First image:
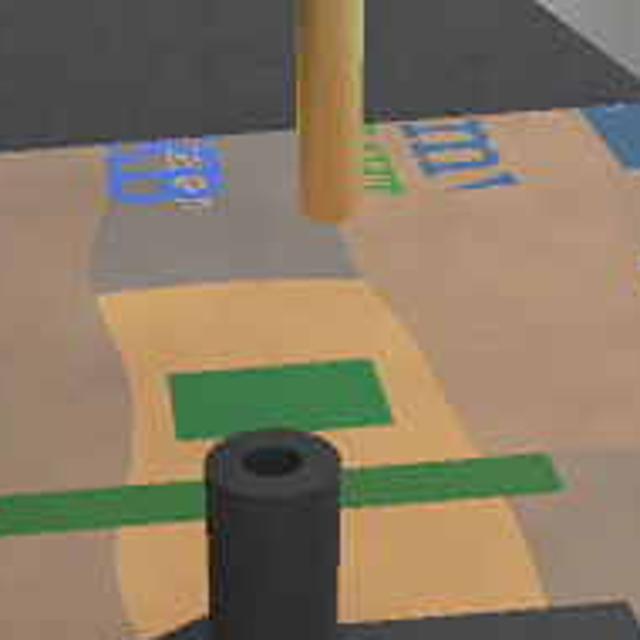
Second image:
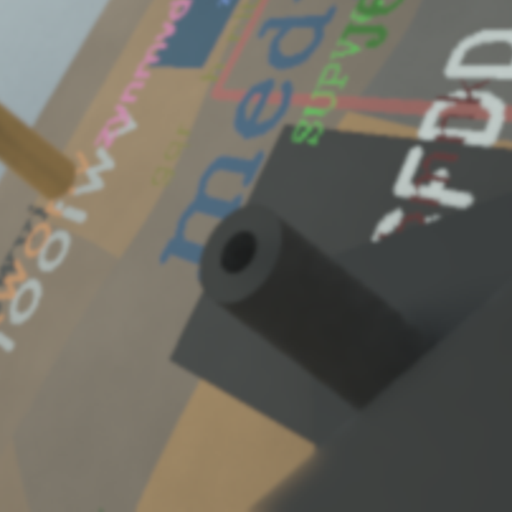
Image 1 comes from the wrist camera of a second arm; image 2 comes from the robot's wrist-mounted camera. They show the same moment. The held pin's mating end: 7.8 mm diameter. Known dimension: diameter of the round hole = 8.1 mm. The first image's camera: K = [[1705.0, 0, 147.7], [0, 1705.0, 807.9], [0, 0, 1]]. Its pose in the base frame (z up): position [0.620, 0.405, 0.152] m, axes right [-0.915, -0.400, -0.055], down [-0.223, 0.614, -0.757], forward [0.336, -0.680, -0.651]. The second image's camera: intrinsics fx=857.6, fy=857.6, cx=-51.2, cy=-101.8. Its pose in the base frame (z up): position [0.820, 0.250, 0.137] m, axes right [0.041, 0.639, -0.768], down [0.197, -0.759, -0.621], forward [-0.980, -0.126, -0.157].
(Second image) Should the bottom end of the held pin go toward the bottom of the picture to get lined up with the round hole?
No

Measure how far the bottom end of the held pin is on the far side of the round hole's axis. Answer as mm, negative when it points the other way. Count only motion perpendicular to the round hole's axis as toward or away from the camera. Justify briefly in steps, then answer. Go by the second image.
The second image: tip at (64, 184), round hole at (238, 251)
The first image: tip at (329, 215), round hole at (272, 461)
Let g be the gap along the axis, d the offset away from the second image's camera, and s the offset downward in the second image
s ≈ 8.8 mm
In the second image it looks 27.6 mm out along the axis: 0.81 g + 0.59 d - 0.02 s = 27.6
In the first image it looks 7.4 mm across the axis (right is positive): 1.0 d + 0.08 s = 7.4
Solving: g = 29.4 mm, d = 6.7 mm
Answer: +6.7

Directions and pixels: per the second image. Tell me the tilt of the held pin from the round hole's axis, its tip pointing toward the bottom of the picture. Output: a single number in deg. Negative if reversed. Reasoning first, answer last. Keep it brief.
Tip at (64, 184)
10 mm back along its center line: (21, 149)
If it were straight, that would be at (20, 150)
The difference has a component of 1.7 px toward the top of the picture
At about 6.03 px/mm, that's 1.7 / 6.03 = 0.3 mm
Its rear end leans asin(0.3 / 10) = 2° that way, so its tip points toward the bottom of the picture
Answer: +2
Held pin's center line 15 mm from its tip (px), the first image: (329, 92)
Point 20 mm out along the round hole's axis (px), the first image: (271, 318)
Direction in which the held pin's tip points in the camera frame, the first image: [0.08, 0.74, 0.67]
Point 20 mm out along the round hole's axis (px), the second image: (152, 184)
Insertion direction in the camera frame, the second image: [0.77, 0.62, 0.16]
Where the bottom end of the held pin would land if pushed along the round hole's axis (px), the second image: (190, 279)
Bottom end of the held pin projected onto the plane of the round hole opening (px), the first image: (326, 429)
